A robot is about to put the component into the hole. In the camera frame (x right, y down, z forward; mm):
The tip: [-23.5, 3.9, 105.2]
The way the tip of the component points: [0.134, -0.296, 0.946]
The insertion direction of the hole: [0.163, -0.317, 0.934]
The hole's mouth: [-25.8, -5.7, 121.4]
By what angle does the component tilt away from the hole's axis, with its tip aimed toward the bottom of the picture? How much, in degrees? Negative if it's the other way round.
1.4
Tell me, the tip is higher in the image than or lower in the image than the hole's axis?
lower
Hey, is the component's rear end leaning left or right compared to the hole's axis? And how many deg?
right, 1.7°
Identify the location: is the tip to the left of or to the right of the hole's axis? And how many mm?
right, 5.2 mm
